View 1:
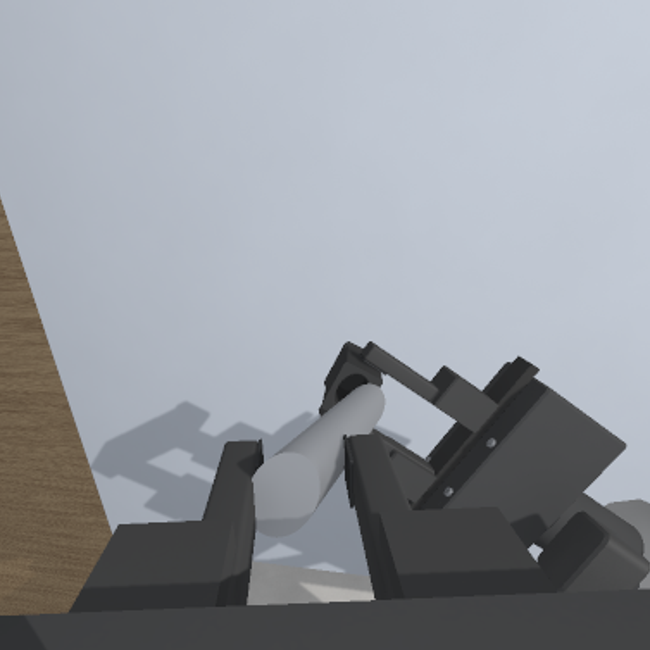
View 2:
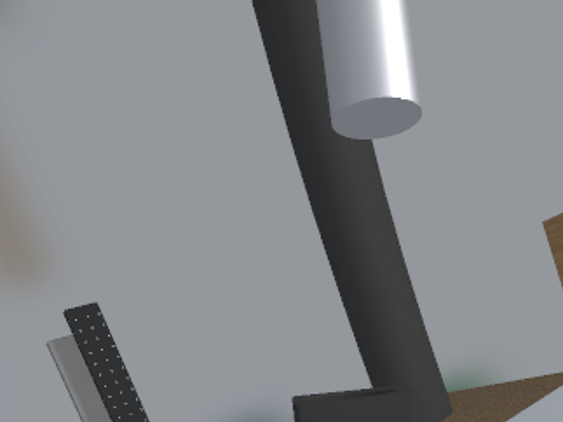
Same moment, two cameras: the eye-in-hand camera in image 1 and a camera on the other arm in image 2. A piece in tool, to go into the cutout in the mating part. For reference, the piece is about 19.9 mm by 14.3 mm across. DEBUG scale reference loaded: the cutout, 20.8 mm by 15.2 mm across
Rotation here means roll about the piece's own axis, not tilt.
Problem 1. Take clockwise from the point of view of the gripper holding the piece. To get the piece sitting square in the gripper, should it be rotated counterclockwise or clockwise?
counterclockwise
